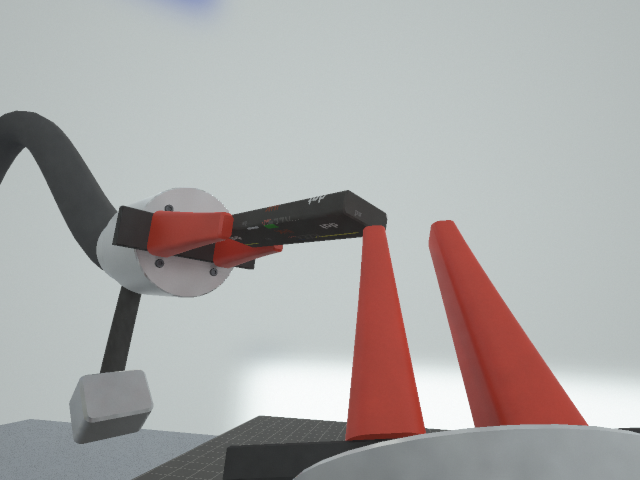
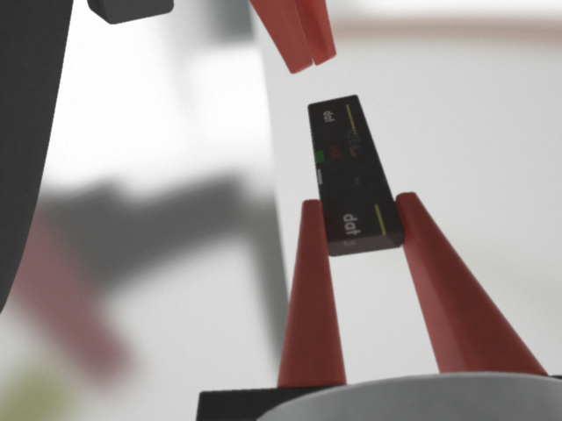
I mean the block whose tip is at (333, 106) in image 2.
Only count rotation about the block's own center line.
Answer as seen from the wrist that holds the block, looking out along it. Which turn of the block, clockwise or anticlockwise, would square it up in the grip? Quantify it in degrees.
Clockwise, 7 deg
